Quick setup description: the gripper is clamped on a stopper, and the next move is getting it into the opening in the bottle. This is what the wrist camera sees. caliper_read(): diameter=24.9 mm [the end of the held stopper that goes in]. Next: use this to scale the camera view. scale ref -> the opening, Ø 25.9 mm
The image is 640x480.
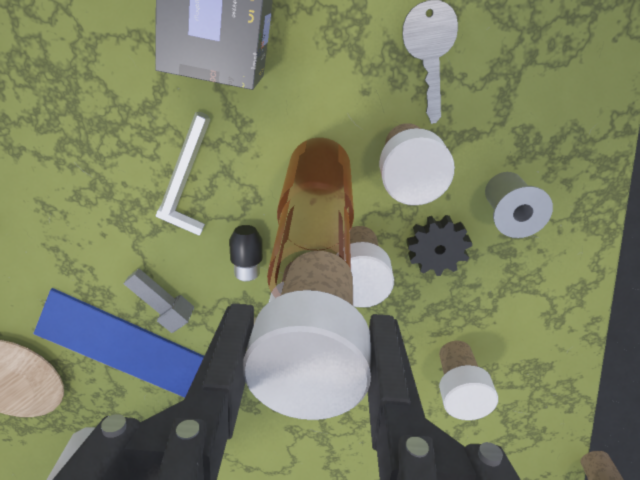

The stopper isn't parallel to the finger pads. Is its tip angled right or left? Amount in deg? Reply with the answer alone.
3 degrees right

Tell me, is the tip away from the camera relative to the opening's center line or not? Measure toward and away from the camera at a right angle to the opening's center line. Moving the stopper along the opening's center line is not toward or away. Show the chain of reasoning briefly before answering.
Tip at (320, 278), opening at (309, 280)
Gap along the axis ≈ 4.6 mm
Pushed straight in, it lands at (320, 271)
Its miss has a component of 9.3 px toward the camera
Scale that way ≈ 2.25 px/mm
Offset = 9.3 / 2.25 = 4.1 mm
Answer: No

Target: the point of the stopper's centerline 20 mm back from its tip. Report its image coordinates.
(314, 314)

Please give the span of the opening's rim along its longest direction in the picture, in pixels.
70

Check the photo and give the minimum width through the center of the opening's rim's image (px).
57

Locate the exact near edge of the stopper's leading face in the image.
(322, 251)

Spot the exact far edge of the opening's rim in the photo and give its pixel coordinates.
(307, 307)

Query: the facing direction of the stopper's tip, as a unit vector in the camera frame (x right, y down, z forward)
[0.08, -0.50, 0.86]

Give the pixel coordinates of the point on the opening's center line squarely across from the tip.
(308, 287)
